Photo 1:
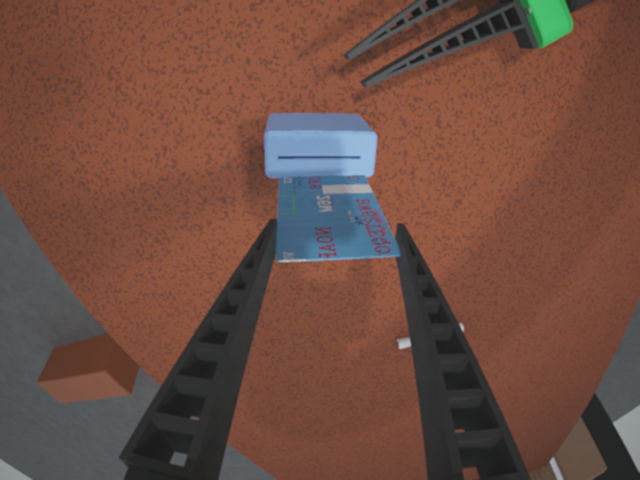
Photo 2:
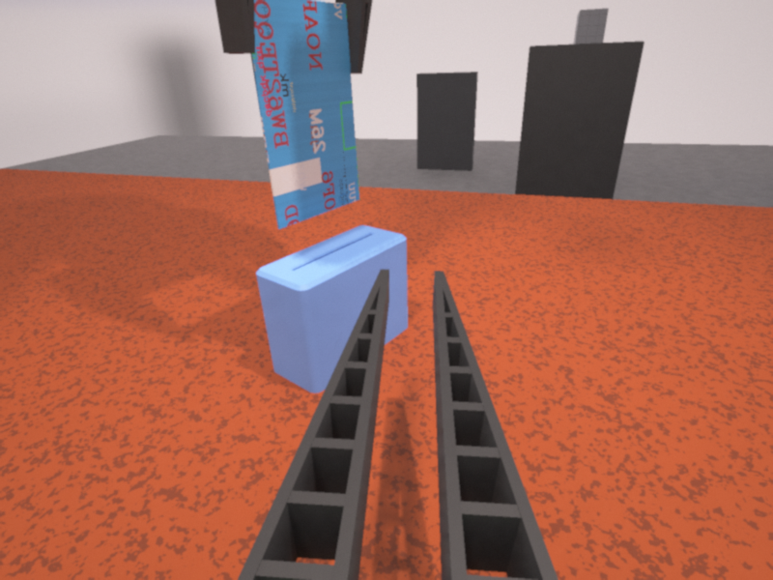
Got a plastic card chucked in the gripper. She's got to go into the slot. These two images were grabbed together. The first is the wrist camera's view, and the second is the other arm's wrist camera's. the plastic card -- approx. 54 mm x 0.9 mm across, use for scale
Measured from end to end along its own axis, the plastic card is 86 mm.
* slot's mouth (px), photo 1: [319, 157]
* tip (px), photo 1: [322, 176]
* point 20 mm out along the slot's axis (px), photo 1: [322, 168]
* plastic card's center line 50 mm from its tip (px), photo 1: [331, 216]
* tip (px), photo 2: [322, 213]
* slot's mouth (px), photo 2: [335, 249]
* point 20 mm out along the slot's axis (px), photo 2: [332, 209]
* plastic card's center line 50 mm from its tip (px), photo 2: [310, 99]
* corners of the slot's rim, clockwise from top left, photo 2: [291, 268], [370, 232], [373, 233], [294, 269]
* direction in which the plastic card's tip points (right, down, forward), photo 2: [0.04, 0.89, 0.45]
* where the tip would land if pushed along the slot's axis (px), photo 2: [326, 246]
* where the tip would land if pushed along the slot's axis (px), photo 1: [319, 166]
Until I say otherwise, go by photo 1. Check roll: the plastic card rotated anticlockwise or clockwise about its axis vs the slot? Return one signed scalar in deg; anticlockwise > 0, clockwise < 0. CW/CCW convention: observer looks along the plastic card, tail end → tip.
2
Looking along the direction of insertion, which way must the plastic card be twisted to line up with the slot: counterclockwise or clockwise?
clockwise
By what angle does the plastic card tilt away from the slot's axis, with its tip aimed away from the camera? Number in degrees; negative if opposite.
-1
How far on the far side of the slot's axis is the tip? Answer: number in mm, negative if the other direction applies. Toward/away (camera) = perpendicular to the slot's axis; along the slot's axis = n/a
6.3
